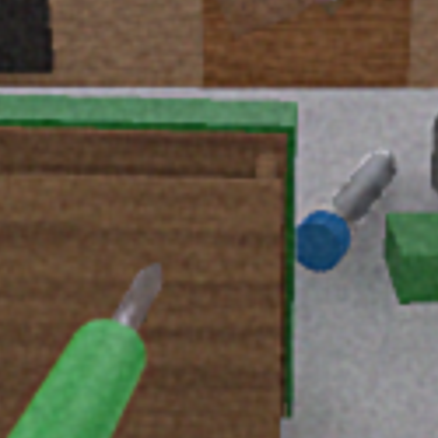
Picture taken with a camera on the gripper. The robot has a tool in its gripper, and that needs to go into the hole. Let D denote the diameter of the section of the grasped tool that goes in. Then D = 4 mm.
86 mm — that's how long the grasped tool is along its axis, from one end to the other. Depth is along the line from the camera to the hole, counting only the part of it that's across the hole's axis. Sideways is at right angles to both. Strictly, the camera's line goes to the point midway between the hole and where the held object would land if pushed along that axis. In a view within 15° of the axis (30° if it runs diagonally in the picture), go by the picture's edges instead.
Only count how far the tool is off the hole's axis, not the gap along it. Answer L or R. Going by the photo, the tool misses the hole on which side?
R

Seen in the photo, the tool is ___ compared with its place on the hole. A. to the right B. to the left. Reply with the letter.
A

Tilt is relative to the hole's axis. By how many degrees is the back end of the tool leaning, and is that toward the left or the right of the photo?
5°, toward the left.

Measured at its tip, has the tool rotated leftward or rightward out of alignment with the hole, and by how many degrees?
Rightward, 5°

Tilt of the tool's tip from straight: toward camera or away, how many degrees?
Away, 5°

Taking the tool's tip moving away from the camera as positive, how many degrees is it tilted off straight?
5°

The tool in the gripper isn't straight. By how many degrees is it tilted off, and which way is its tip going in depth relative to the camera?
5°, tip away from the camera

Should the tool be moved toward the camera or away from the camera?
away from the camera
